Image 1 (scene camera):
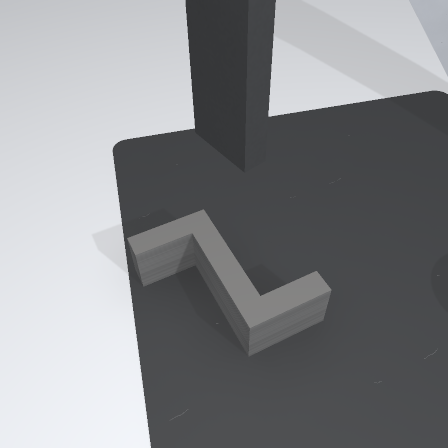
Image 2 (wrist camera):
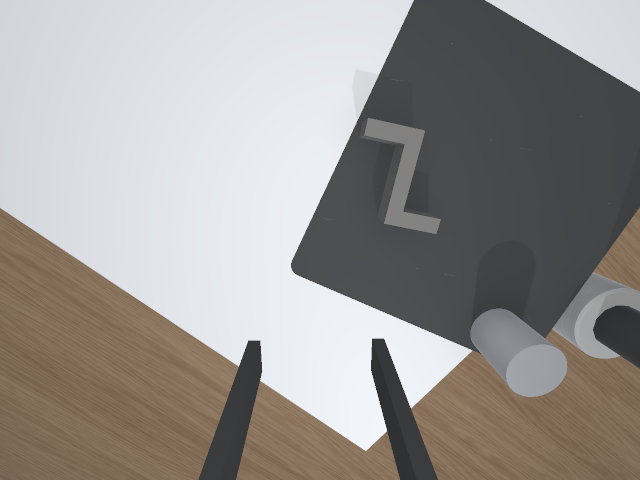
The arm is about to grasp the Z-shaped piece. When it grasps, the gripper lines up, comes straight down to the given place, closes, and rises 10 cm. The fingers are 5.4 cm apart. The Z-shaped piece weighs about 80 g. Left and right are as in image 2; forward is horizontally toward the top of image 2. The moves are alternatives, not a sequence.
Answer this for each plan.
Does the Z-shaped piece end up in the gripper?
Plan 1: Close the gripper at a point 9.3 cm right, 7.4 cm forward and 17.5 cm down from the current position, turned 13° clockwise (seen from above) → Yes.
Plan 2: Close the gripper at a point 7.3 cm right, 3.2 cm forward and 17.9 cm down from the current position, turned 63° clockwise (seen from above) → No.
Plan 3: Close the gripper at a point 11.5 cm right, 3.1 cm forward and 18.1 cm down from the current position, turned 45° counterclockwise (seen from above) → Yes.
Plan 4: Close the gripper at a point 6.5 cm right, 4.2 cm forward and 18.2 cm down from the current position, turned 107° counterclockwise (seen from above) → No.
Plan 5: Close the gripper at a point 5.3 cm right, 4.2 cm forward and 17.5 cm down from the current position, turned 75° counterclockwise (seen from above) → No.
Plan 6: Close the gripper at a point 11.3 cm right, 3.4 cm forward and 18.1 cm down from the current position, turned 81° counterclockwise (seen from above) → Yes.
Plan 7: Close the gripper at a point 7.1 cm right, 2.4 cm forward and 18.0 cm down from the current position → No.
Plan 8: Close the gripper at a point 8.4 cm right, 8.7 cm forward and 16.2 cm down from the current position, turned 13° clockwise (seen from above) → No.
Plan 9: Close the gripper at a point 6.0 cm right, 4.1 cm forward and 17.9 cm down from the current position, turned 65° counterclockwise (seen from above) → No.
